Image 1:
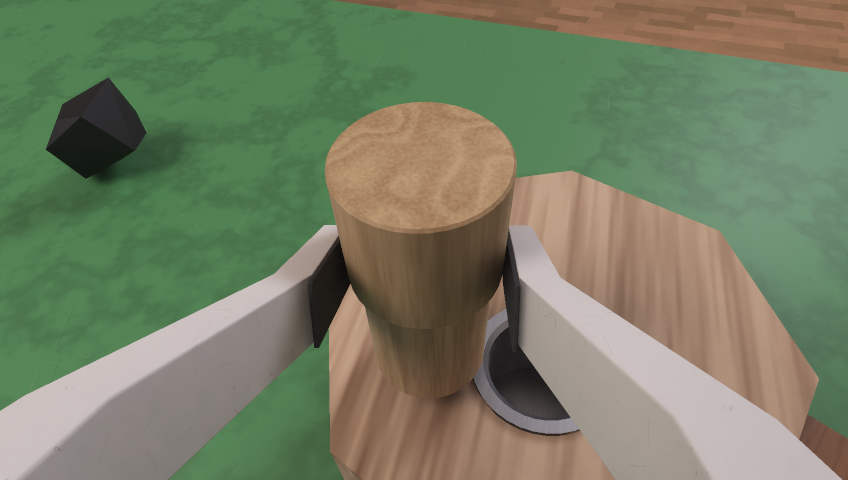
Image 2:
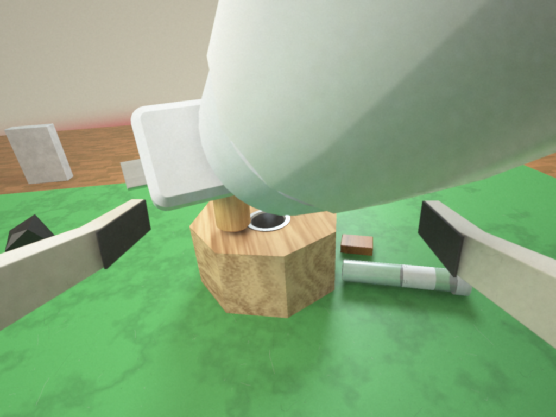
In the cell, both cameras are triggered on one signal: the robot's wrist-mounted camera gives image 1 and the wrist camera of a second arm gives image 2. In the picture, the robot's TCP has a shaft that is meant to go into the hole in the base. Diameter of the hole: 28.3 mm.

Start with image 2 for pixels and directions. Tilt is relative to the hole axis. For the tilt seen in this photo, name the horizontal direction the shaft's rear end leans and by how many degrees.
Right, 2°
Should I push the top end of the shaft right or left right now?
Left
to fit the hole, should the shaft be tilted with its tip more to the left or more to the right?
right
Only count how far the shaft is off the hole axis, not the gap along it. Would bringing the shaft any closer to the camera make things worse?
Yes
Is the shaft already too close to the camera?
Yes
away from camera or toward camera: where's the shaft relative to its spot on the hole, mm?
toward camera, 8 mm
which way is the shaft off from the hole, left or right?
left
